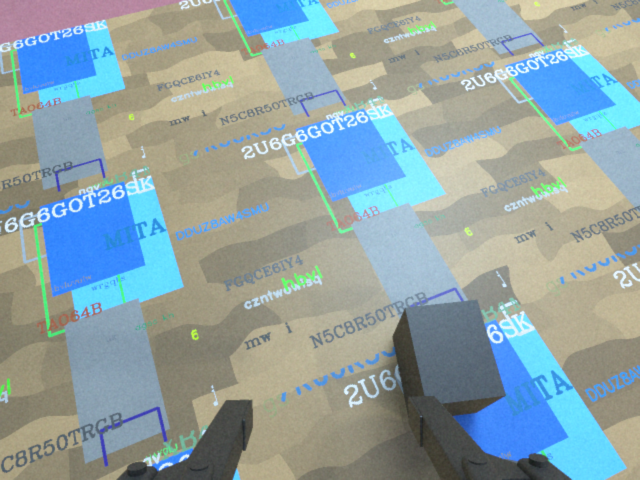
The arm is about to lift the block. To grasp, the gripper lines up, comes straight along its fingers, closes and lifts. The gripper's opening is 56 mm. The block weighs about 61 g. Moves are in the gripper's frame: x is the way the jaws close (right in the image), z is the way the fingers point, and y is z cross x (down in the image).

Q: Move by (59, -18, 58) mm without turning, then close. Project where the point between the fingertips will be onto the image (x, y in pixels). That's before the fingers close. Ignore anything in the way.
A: (446, 328)

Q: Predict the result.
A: It's held firmly, and lifts cleanly.

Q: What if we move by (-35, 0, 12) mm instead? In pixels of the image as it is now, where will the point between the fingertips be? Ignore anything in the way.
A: (238, 401)

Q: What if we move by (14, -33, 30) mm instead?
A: (359, 307)

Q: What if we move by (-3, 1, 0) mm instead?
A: (322, 415)
